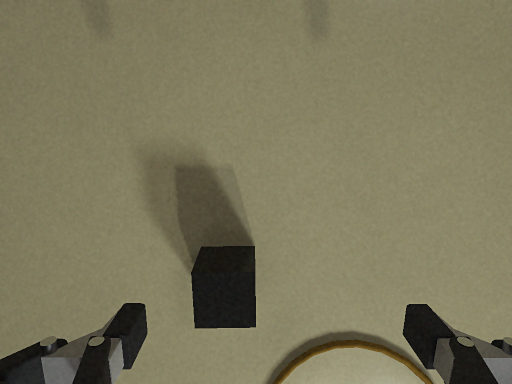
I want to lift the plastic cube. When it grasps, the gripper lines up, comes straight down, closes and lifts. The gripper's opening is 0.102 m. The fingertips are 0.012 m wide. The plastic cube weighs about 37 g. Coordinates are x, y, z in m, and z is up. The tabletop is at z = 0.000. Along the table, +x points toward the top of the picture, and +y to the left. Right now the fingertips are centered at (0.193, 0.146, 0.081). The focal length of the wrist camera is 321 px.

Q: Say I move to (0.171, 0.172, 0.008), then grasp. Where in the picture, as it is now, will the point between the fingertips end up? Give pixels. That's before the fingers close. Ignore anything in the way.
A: (226, 278)

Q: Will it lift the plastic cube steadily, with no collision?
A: Yes.

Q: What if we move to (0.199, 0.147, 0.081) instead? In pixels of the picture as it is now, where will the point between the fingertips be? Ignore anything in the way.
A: (272, 306)

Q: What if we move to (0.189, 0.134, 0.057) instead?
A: (296, 295)
